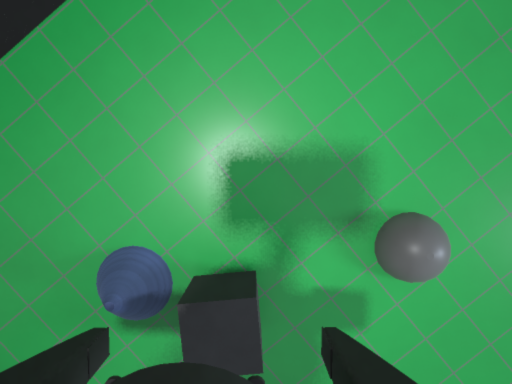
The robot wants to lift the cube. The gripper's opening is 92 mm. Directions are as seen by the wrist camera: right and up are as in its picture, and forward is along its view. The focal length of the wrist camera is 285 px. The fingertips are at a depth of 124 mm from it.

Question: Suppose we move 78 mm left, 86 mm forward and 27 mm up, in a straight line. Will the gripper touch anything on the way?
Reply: Yes

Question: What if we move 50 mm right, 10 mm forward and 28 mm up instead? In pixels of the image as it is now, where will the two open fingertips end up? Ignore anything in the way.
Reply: [226, 270] and [422, 270]

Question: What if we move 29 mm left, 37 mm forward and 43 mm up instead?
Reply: [92, 230] and [255, 231]
